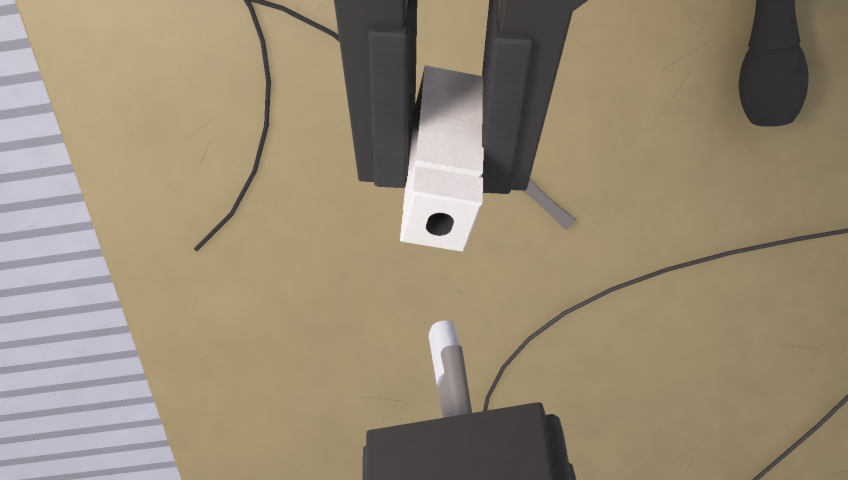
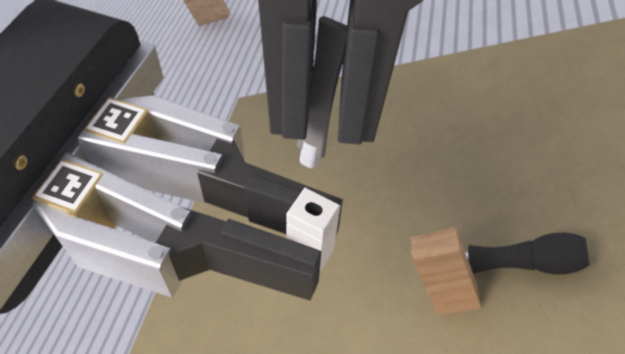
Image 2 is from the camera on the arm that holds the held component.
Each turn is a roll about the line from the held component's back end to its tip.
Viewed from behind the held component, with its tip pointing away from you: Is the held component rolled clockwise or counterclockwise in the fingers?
clockwise
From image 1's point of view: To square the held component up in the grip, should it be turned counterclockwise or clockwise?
counterclockwise
